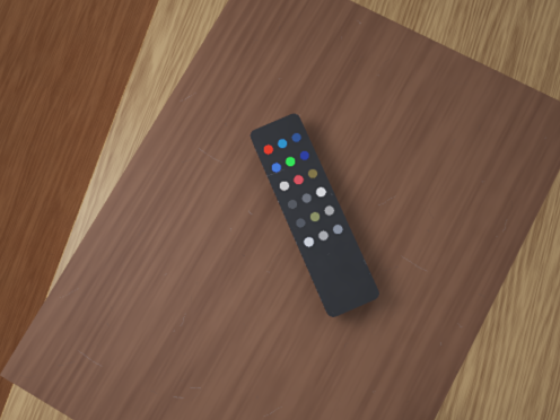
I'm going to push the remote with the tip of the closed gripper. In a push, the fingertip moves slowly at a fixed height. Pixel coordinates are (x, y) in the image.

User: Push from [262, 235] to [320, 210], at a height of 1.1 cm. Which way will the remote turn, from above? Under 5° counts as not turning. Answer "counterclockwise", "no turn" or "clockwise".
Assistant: no turn
